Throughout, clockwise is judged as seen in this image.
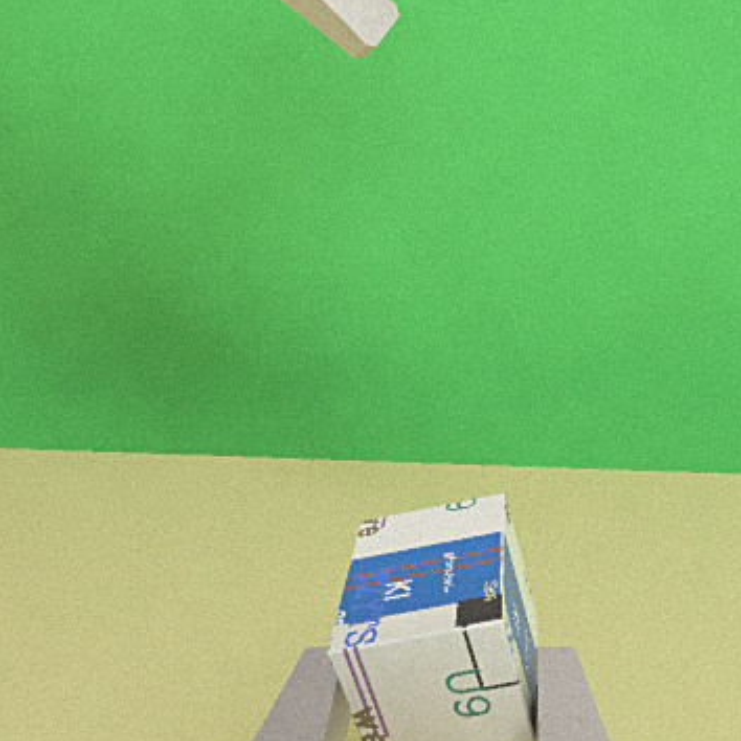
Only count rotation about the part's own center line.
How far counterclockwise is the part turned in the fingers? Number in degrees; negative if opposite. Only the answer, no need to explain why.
13
